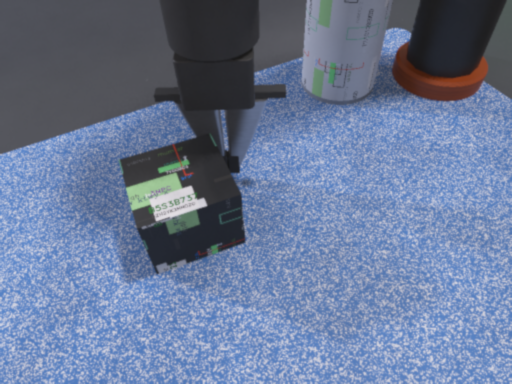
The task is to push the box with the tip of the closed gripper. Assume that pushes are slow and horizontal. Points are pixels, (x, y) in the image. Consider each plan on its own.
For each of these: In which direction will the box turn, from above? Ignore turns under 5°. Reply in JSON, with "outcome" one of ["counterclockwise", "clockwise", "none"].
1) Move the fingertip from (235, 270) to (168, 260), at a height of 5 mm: {"outcome": "clockwise"}
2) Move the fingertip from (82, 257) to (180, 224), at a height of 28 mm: {"outcome": "counterclockwise"}
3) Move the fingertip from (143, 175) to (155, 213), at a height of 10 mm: {"outcome": "counterclockwise"}
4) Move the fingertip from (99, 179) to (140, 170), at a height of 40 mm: {"outcome": "clockwise"}
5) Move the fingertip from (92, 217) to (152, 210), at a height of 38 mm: {"outcome": "counterclockwise"}
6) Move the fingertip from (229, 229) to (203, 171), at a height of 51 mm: {"outcome": "counterclockwise"}
